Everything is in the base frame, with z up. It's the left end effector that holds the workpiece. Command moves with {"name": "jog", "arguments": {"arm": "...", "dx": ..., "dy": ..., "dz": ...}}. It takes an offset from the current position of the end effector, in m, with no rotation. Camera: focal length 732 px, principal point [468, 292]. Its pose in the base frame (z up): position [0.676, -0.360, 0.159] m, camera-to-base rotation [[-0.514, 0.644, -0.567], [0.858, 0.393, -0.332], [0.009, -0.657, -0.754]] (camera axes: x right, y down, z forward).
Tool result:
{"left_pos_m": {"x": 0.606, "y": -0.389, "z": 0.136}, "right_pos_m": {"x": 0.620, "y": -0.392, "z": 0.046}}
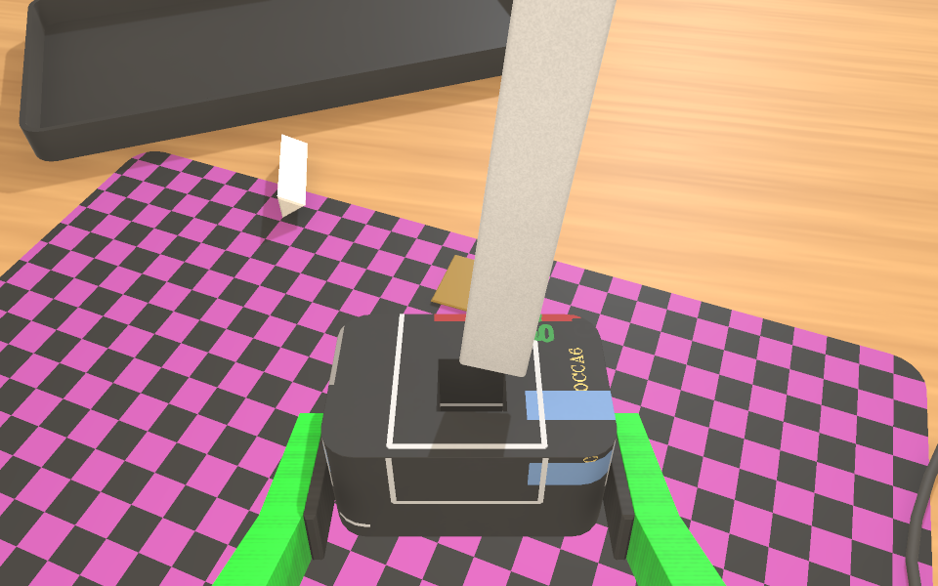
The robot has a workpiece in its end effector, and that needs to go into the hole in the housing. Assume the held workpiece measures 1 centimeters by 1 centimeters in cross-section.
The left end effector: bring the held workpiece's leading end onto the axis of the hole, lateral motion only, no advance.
{"name": "jog", "arguments": {"arm": "left", "dx": 0.002, "dy": -0.003, "dz": 0.000}}
